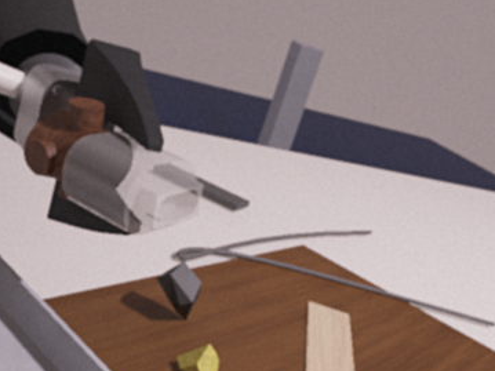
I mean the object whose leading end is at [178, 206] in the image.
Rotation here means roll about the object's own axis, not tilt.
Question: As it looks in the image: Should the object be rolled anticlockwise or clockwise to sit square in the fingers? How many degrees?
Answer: clockwise, 9 degrees

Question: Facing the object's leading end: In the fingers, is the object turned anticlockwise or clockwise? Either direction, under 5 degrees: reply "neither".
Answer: anticlockwise

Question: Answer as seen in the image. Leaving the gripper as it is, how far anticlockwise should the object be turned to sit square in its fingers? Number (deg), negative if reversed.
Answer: -9

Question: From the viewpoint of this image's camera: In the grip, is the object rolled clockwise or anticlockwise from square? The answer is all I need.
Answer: anticlockwise

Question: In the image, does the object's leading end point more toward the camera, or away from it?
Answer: toward
